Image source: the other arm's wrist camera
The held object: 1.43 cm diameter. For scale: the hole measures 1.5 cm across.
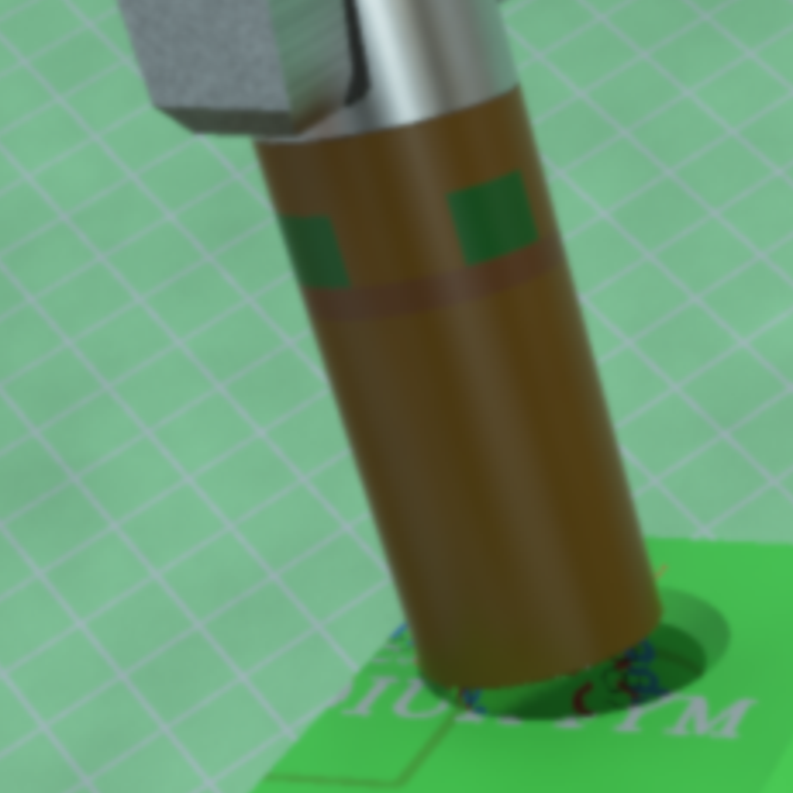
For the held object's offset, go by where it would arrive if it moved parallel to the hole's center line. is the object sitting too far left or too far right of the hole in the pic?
too far left
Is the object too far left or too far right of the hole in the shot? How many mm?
Left, 1.7 mm
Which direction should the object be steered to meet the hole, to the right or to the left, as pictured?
It should be steered to the right.
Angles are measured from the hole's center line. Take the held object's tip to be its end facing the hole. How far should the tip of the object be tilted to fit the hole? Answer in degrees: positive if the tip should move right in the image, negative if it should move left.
-7°
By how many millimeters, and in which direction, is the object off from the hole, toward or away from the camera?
1.3 mm toward the camera
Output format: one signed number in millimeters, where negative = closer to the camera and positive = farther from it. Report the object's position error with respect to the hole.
-1.3
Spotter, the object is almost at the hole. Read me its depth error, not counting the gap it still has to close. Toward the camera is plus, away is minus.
+1.3 mm
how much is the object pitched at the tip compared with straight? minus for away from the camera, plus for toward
+7°
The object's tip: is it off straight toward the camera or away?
Toward, by 7°.
